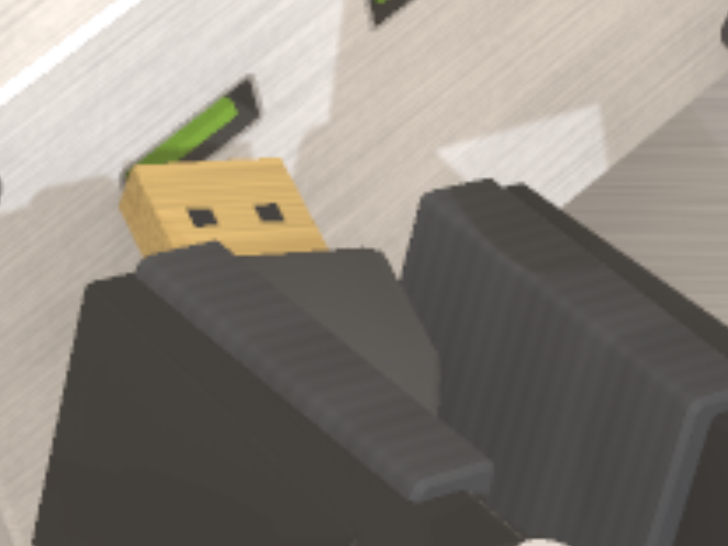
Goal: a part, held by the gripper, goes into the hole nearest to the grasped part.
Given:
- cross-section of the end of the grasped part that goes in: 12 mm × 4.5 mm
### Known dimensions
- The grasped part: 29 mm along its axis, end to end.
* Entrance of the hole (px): (191,145)
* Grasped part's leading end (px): (199,180)
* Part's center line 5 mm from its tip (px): (224,229)
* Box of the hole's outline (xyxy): [121, 75, 260, 214]
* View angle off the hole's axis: 56.0°
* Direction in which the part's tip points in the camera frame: [-0.45, -0.78, 0.43]
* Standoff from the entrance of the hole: 3 mm
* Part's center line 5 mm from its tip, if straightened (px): (244,217)
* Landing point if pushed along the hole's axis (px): (174,160)
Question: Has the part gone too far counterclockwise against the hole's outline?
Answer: No
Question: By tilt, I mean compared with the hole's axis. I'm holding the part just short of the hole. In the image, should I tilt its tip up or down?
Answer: Down
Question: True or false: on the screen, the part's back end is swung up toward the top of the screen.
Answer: False
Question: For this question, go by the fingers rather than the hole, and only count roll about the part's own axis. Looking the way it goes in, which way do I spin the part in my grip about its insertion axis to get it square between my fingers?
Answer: Clockwise
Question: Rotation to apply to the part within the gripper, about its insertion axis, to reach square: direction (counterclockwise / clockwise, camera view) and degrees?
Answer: clockwise, 4.8°
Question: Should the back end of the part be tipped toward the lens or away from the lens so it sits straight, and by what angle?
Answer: Away from the lens, 6.8°
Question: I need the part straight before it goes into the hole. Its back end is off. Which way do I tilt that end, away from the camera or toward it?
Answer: Away from the camera.
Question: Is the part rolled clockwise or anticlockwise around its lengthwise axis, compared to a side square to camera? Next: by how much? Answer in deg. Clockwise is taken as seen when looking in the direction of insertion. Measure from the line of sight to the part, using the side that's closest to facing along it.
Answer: Clockwise, 33.5°
